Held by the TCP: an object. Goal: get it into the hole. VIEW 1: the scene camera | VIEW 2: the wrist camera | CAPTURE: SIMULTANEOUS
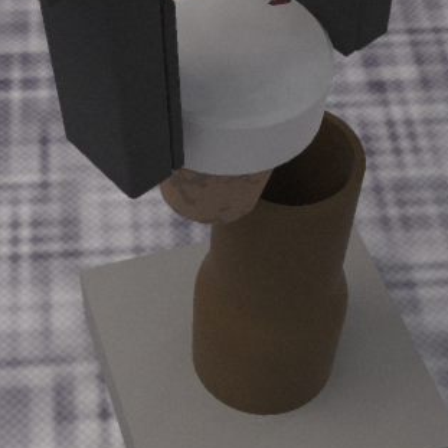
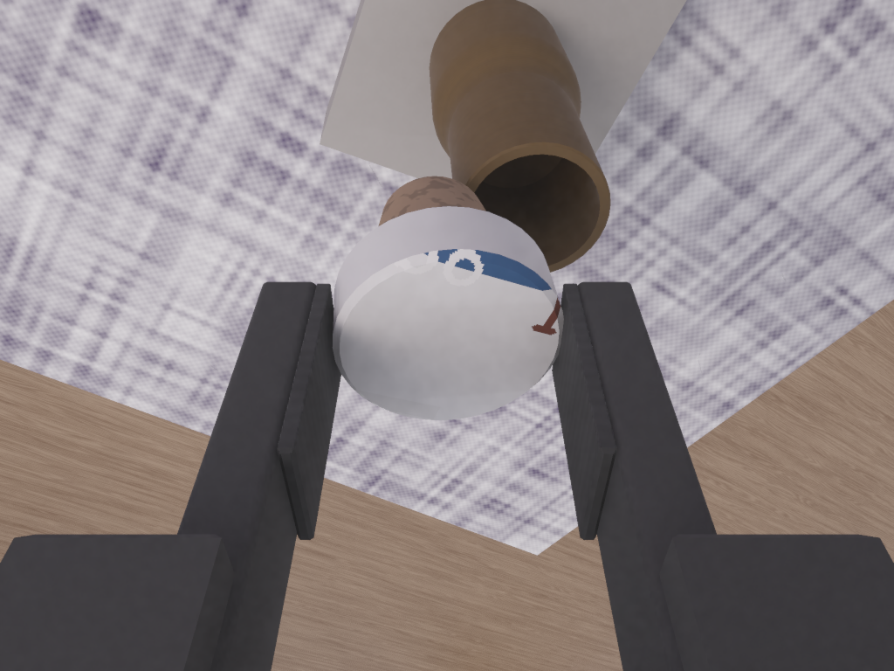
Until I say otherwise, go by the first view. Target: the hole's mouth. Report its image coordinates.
[290, 155]

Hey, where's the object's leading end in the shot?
[209, 184]

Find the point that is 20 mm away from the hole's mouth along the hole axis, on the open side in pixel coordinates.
[301, 76]

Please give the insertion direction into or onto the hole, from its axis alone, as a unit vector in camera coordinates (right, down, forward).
[-0.02, 0.54, 0.84]

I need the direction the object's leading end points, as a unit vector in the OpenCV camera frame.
[-0.07, 0.55, 0.83]

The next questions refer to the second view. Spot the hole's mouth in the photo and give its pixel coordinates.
[533, 215]

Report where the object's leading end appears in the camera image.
[432, 221]

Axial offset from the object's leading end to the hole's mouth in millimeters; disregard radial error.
4.0 mm

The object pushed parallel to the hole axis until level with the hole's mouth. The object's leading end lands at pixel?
[431, 209]

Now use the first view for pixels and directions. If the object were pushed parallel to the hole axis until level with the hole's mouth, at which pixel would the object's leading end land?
[209, 199]

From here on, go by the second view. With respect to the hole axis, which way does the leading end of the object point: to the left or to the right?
left

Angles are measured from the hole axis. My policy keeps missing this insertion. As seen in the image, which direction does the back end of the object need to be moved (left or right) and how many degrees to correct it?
Left, 3 degrees

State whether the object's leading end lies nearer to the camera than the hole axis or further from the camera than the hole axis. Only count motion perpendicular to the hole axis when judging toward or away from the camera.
nearer

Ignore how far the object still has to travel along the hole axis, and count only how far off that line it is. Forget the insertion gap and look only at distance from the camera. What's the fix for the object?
Move it away from the camera.

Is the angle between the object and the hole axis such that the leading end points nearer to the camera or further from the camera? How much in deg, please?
nearer, 2°

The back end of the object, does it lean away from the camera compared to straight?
Yes

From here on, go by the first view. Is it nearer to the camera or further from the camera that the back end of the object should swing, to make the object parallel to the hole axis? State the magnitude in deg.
nearer, 1°

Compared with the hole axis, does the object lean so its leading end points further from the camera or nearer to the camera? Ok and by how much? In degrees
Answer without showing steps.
nearer, 1°
